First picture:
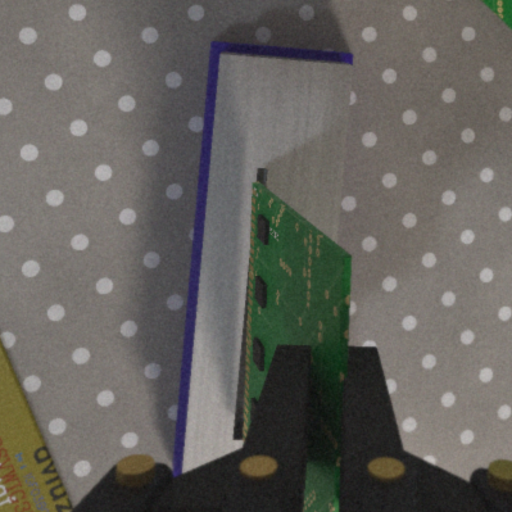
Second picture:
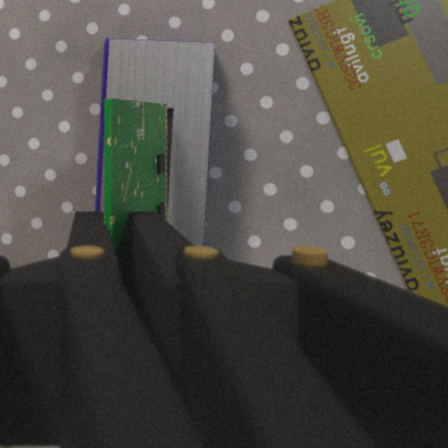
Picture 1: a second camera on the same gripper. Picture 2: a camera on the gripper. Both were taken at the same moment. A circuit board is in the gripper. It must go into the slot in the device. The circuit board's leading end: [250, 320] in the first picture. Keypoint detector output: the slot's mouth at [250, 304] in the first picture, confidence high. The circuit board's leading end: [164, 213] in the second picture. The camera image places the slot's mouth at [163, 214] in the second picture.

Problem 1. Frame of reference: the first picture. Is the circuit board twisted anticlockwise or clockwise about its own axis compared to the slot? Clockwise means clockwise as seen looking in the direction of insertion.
Anticlockwise

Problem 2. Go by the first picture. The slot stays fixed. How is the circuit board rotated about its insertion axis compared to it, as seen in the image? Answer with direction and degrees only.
counterclockwise 3 degrees

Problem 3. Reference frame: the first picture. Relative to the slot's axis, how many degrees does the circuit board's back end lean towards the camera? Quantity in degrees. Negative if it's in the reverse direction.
-1

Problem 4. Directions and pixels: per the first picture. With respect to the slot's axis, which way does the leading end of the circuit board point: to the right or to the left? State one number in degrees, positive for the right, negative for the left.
-13

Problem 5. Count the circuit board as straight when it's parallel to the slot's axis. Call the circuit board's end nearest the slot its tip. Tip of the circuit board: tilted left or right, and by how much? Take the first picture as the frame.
Left by 13°

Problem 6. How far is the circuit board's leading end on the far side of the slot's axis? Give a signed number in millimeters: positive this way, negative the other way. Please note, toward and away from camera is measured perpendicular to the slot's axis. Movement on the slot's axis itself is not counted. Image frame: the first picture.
1.5

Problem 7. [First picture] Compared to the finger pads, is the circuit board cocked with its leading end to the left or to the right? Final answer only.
Left
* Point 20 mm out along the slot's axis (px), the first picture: [251, 335]
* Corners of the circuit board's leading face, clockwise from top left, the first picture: [251, 187], [258, 186], [248, 452], [242, 454]
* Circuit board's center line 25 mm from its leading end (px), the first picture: [278, 364]
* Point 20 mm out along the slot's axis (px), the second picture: [166, 227]
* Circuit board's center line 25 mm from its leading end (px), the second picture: [147, 229]
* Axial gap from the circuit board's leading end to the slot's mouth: 7.0 mm
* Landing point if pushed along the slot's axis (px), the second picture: [163, 209]
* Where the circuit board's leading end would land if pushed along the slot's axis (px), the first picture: [249, 310]

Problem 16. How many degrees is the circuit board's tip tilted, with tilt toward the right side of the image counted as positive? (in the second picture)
13°

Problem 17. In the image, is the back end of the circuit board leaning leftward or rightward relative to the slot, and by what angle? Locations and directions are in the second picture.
Leftward, 13°
